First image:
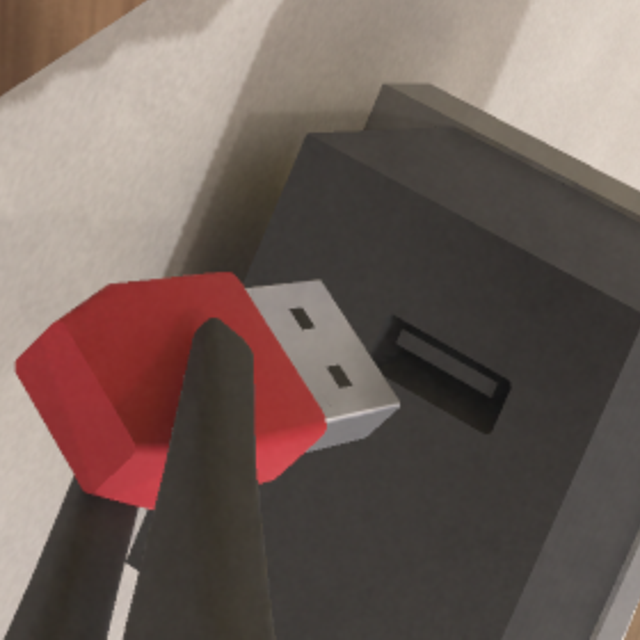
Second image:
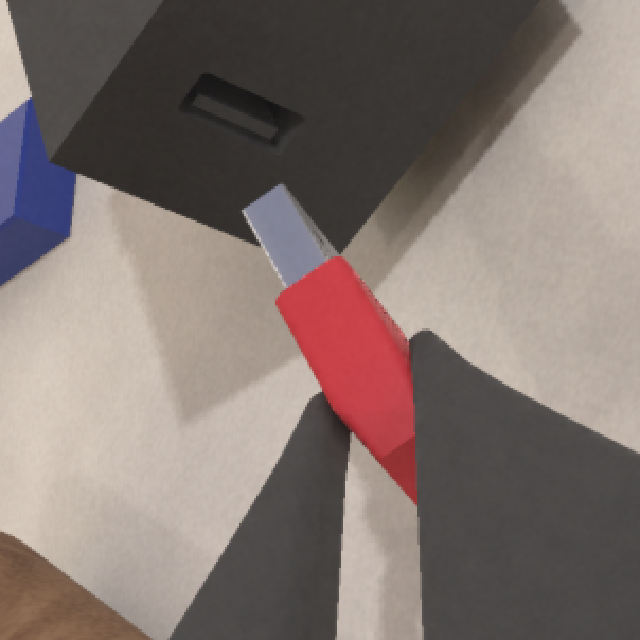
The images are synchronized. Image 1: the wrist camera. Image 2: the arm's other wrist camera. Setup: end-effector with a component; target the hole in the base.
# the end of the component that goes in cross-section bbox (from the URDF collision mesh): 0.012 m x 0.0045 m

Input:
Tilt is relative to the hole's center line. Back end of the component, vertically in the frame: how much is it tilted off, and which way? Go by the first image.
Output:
3°, up

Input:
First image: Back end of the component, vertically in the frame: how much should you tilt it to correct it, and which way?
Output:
3°, down

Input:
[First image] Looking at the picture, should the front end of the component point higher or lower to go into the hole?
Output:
higher

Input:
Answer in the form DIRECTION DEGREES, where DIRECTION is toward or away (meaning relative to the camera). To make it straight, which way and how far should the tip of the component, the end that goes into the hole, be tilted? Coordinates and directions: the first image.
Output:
away 6

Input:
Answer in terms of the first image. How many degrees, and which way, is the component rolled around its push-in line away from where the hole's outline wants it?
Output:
25° clockwise.

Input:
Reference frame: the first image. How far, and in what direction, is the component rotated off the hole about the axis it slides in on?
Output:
25 degrees clockwise

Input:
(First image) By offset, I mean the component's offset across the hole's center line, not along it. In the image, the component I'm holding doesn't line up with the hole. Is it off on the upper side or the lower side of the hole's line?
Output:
upper
